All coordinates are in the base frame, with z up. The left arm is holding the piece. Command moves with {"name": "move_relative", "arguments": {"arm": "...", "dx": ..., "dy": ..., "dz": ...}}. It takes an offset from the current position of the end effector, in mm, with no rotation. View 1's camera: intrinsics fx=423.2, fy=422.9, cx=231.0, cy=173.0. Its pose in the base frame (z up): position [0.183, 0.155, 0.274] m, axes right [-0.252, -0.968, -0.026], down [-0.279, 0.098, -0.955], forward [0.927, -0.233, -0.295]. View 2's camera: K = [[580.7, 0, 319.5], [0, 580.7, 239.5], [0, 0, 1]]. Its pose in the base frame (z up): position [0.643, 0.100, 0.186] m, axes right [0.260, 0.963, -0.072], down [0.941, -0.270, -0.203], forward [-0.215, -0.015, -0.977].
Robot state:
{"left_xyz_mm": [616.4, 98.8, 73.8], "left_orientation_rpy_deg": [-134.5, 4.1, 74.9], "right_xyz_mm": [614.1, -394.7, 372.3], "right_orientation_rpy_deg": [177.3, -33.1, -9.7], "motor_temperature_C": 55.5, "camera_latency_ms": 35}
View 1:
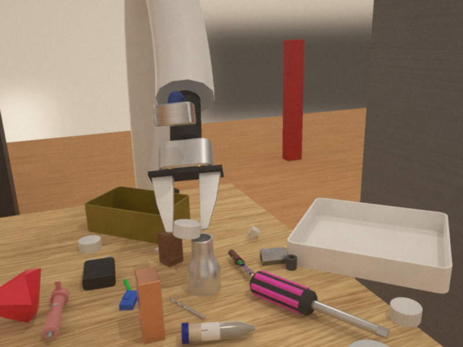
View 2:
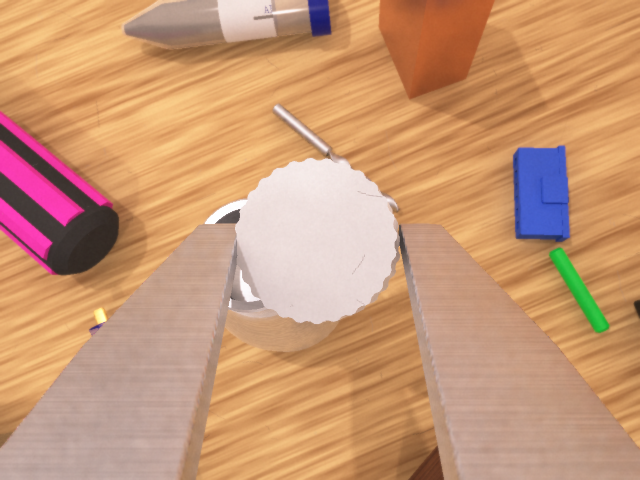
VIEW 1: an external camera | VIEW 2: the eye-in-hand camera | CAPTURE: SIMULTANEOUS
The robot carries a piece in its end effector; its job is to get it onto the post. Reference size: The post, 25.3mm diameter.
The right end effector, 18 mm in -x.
{"name": "move_relative", "arguments": {"arm": "right", "dx": -18.0, "dy": 0.0, "dz": 0.0}}

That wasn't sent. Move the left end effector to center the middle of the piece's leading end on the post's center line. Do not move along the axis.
{"name": "move_relative", "arguments": {"arm": "left", "dx": -3.6, "dy": -16.7, "dz": 0.0}}
